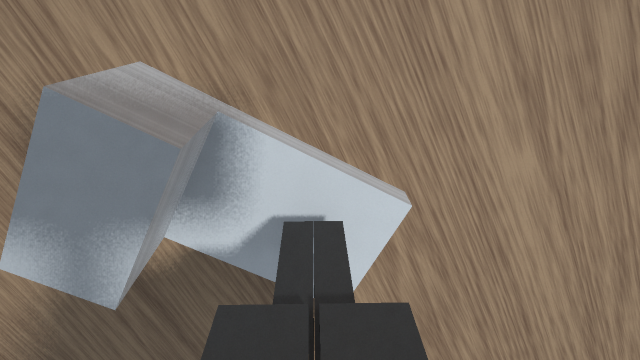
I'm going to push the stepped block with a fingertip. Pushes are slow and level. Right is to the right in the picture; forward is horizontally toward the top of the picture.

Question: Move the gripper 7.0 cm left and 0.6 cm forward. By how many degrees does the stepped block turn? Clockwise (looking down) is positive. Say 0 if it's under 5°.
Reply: 20

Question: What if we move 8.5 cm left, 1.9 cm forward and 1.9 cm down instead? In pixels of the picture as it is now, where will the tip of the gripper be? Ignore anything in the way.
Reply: (65, 175)

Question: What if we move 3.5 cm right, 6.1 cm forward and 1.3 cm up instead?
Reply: (466, 52)

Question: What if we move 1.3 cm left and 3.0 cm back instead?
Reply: (277, 325)
